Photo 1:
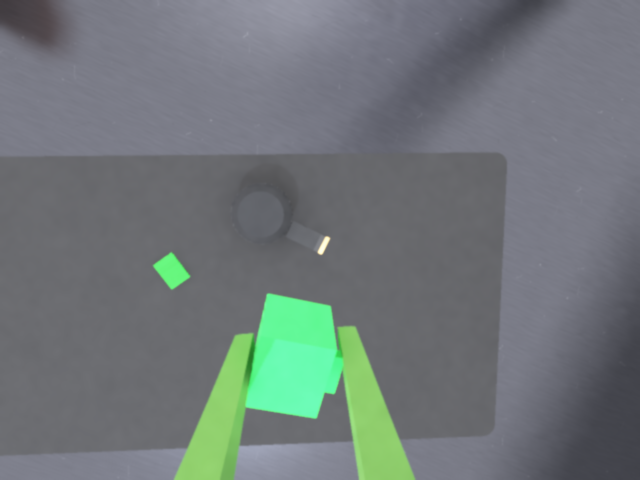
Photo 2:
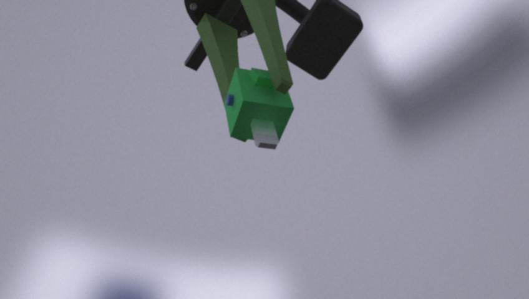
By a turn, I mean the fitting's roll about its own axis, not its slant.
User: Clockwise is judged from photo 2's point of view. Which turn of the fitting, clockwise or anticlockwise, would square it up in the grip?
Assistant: Clockwise

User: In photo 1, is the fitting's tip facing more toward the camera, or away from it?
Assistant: Away

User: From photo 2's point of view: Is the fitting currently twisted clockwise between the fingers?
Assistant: No

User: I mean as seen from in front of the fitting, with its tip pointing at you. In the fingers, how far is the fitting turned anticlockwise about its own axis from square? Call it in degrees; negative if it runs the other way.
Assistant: 17
